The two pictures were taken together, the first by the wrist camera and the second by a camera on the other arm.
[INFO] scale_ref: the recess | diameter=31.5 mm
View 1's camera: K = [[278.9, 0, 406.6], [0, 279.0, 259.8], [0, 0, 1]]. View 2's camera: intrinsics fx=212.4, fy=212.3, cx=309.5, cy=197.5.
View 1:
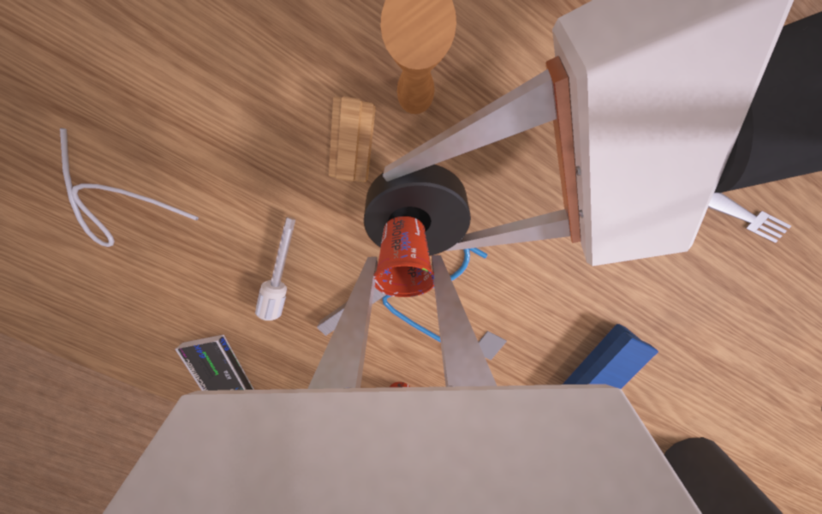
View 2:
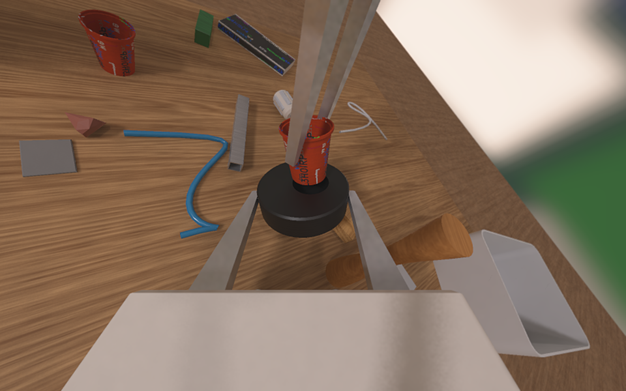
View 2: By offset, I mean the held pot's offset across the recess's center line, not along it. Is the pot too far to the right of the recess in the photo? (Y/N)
N
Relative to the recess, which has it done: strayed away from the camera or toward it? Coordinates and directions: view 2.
away
